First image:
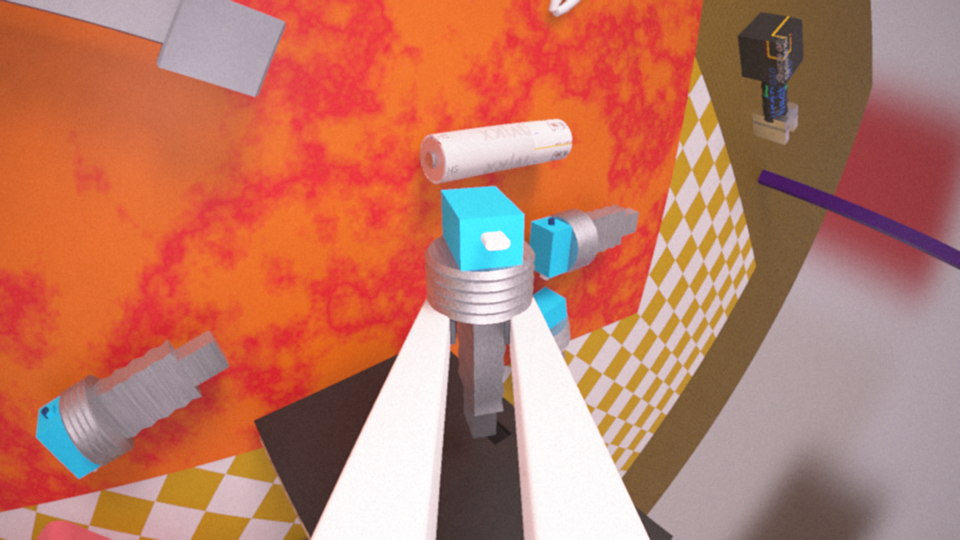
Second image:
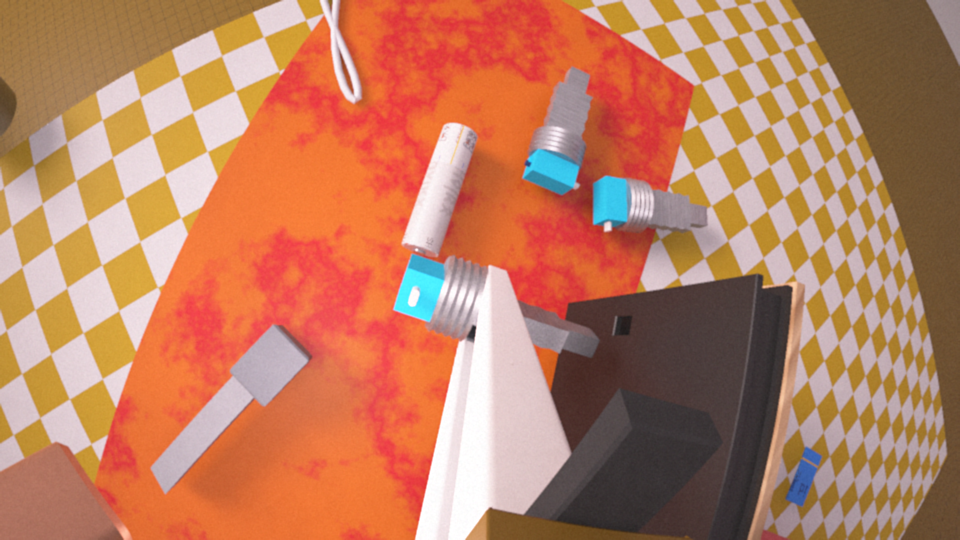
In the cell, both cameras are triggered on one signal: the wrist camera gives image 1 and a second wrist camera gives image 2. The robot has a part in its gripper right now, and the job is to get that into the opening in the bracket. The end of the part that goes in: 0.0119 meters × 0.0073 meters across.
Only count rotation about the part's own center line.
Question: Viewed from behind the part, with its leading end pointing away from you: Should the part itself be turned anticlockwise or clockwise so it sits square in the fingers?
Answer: Clockwise
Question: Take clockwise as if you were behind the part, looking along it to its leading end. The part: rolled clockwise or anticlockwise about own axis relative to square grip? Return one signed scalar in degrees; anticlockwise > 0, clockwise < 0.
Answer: 14
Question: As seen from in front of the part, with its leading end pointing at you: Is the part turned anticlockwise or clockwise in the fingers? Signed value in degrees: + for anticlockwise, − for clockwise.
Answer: -14
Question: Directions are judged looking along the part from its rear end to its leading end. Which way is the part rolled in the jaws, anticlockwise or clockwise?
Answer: Anticlockwise
